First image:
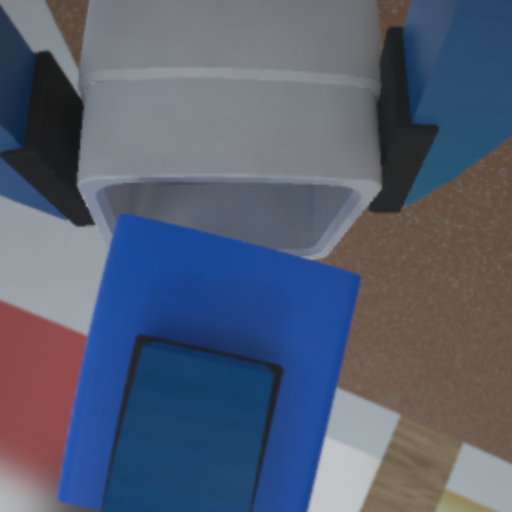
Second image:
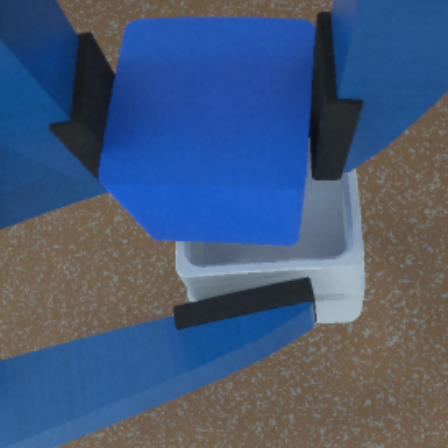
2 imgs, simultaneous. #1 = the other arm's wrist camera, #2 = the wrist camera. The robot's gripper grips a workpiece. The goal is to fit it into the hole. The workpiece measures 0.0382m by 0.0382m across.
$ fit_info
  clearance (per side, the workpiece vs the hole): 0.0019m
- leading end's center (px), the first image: (227, 263)
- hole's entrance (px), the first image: (224, 225)
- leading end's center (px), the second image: (228, 172)
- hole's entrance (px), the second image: (266, 189)
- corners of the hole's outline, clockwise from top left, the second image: (194, 138), (338, 127), (349, 254), (188, 264)
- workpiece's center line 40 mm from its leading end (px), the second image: (210, 100)
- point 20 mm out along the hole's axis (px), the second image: (258, 146)
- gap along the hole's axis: 10 mm
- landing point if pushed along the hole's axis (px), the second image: (234, 192)
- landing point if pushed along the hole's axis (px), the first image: (227, 210)

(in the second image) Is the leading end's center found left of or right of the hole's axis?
left

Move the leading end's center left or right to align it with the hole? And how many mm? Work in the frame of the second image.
right, 9 mm

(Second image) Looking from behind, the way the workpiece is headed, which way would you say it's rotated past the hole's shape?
Clockwise.

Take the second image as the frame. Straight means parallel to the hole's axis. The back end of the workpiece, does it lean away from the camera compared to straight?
No

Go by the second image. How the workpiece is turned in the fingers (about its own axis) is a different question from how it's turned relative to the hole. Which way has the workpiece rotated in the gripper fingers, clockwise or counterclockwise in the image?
Clockwise
